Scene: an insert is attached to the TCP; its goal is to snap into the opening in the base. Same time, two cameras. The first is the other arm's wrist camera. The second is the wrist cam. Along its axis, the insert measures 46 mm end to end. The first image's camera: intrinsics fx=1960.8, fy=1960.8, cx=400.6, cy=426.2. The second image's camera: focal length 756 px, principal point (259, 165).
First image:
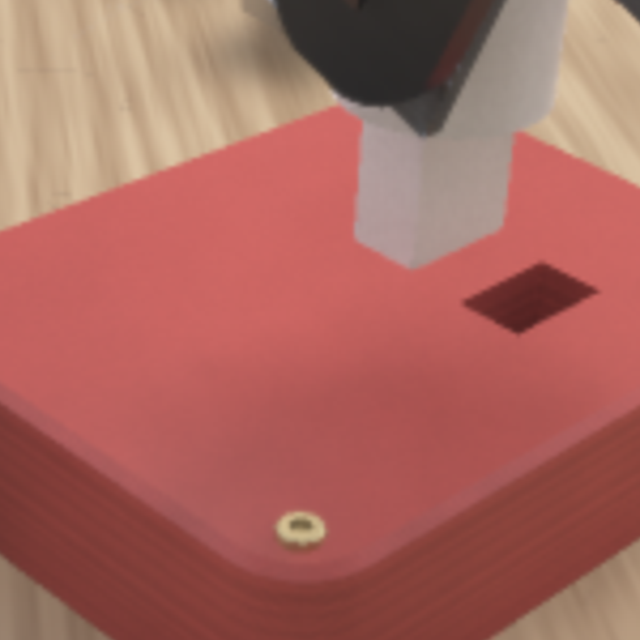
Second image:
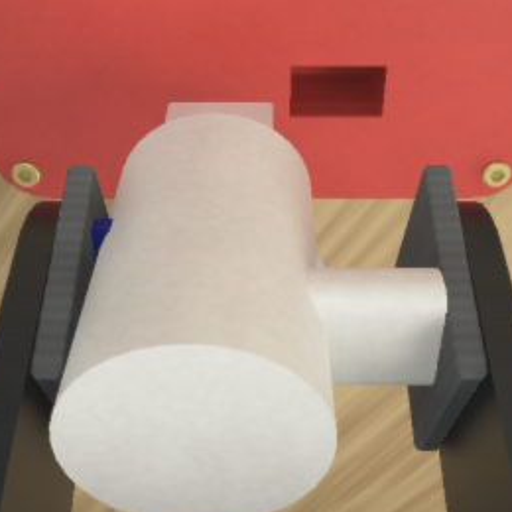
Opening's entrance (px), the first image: (530, 297)
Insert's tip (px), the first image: (429, 235)
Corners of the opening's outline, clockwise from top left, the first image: (458, 302), (542, 261), (601, 291), (517, 335)
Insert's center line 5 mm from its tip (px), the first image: (433, 186)
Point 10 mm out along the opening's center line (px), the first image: (542, 208)
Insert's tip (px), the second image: (221, 127)
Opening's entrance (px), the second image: (337, 92)
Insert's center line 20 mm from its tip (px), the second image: (213, 223)
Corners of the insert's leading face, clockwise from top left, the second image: (172, 102), (269, 102), (269, 151), (175, 151)
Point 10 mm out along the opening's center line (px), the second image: (344, 127)
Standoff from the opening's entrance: 11.9 mm
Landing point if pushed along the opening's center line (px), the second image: (225, 85)
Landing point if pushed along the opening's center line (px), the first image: (418, 345)
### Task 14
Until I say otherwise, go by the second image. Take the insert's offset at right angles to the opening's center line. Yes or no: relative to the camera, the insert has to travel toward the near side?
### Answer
No
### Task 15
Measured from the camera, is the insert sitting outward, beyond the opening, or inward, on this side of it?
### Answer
Inward
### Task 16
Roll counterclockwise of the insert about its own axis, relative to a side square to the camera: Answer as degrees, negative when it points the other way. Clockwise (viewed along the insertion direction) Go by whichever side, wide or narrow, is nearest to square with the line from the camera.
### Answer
6
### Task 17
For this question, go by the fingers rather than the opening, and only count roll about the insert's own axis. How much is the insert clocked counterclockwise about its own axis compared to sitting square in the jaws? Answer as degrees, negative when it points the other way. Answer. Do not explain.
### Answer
0
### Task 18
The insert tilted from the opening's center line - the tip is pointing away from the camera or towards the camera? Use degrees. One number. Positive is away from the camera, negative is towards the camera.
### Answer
0
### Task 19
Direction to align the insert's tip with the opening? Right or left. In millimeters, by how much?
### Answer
15.3 mm right
